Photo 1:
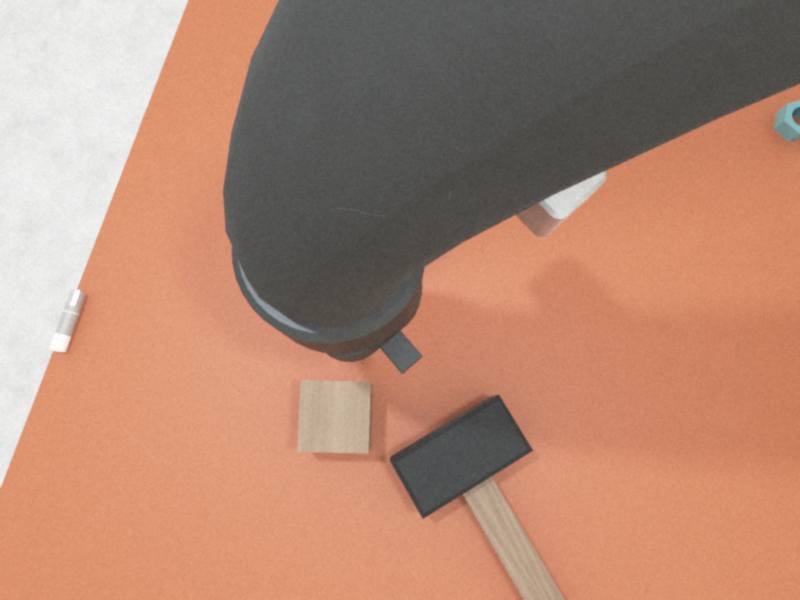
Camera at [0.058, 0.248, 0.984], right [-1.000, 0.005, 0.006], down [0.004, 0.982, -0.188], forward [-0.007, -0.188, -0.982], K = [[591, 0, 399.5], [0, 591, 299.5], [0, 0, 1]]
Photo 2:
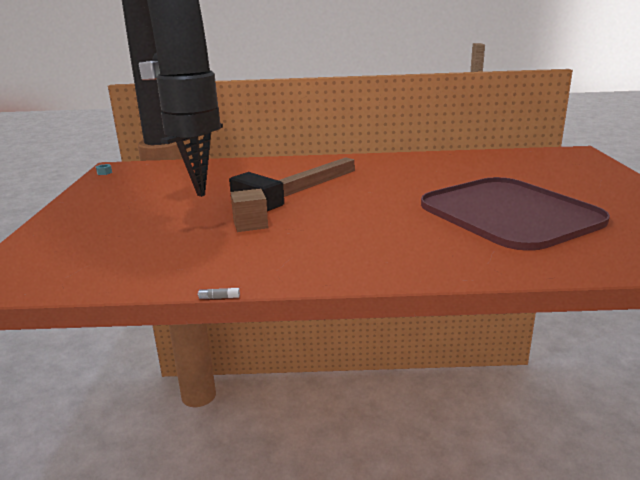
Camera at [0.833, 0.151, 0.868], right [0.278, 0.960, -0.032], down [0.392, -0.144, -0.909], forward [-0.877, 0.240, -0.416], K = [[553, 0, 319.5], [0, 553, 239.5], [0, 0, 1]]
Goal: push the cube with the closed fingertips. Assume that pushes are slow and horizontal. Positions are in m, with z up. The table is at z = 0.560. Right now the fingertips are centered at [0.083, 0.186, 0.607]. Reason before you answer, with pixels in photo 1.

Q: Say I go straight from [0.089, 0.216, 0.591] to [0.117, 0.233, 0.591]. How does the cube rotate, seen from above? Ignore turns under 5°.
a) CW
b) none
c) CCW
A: Center of mass: [337, 416]
Path: [349, 365] to [306, 390]
Looking along the push, its line passes 0.025 m right of the center of mass.
Pushing on the right turns it counterclockwise.
Answer: c
